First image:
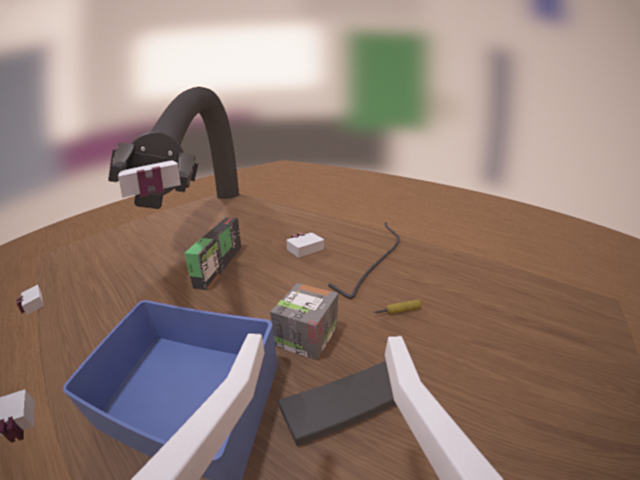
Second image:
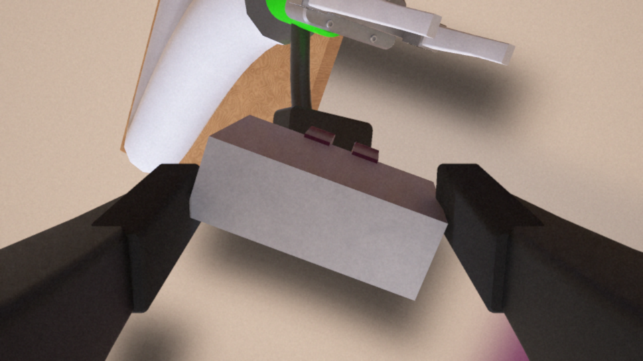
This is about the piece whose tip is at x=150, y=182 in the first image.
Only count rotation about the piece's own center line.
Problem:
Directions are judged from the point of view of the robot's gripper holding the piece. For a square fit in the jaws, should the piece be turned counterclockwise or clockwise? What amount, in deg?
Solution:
counterclockwise, 19 degrees
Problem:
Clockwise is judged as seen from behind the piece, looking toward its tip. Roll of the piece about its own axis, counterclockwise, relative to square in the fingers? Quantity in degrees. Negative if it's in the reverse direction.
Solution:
-19
